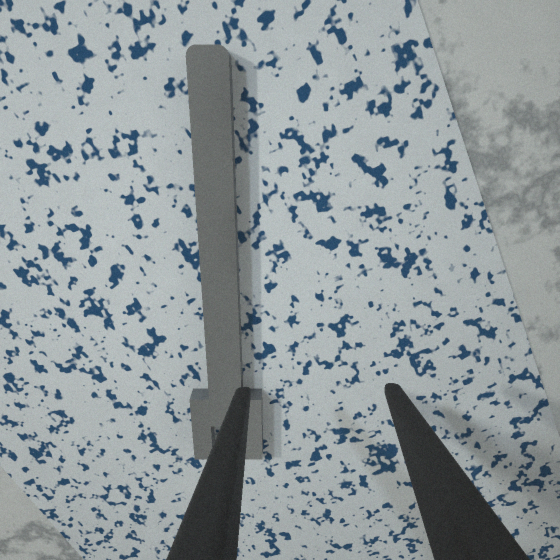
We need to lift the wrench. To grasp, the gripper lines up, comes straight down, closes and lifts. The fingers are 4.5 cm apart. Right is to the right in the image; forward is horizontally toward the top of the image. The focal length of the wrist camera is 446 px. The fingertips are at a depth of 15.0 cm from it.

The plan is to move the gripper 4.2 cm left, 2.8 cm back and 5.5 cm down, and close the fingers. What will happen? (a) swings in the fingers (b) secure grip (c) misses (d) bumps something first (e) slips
b

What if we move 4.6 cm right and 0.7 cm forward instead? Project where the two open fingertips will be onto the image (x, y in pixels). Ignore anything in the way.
[389, 375] and [526, 372]

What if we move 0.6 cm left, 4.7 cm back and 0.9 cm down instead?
[238, 480] and [353, 477]
